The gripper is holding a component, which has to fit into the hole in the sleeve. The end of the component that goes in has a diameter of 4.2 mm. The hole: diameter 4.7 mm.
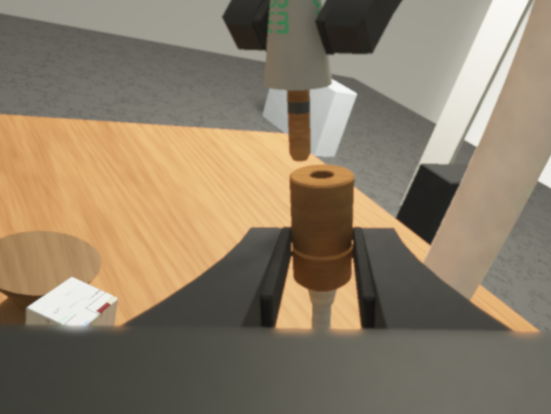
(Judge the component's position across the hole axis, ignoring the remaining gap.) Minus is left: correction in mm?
4.2 mm
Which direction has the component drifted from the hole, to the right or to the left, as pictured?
It has drifted to the left.
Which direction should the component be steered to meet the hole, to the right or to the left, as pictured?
It should be steered to the right.
